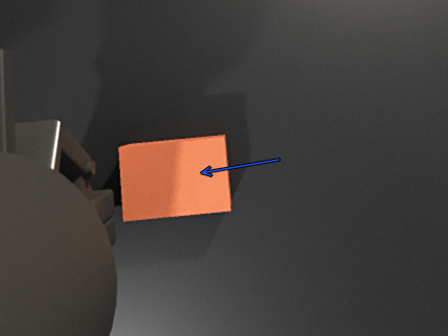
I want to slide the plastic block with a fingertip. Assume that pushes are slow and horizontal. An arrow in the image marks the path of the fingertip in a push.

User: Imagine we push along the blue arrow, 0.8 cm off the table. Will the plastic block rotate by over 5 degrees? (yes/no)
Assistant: no
